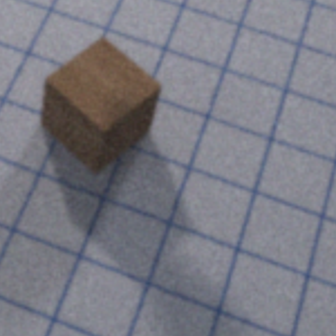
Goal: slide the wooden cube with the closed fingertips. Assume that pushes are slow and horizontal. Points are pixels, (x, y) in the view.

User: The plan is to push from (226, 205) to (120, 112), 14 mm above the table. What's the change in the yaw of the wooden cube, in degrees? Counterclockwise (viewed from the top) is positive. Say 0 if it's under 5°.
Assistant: 0
